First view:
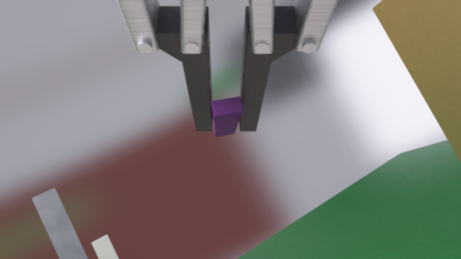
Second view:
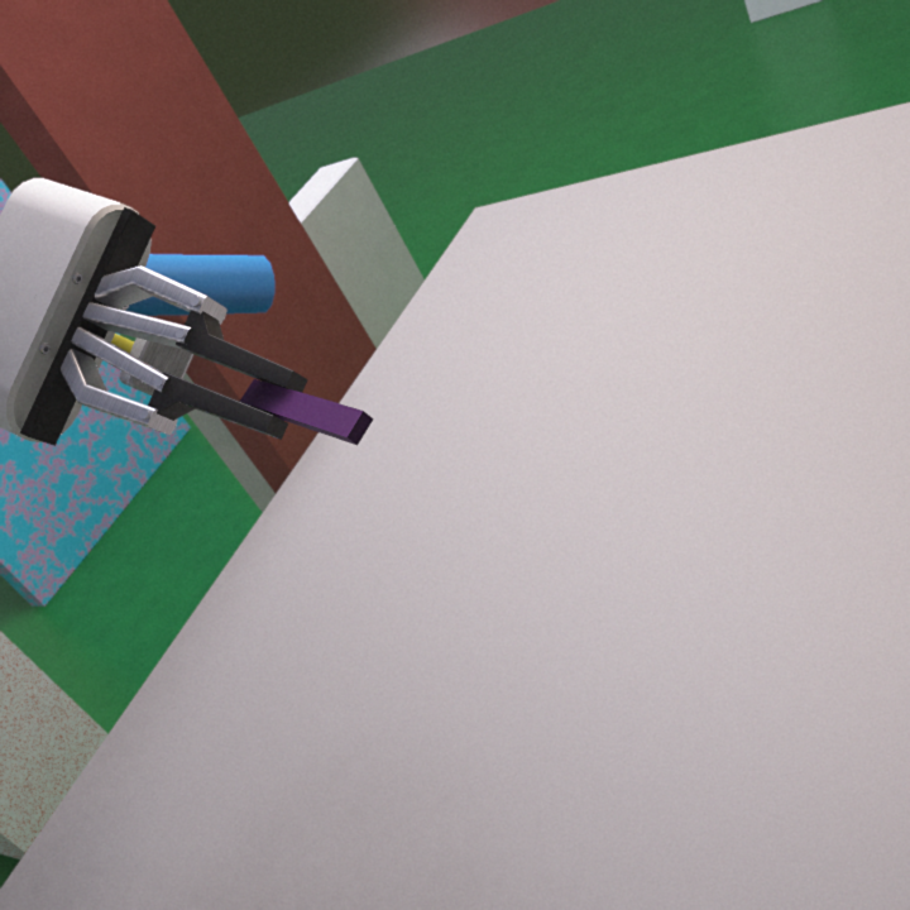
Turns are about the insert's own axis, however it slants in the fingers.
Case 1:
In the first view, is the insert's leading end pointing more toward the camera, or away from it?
away

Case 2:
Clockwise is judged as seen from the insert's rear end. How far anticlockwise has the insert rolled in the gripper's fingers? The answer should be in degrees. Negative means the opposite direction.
10
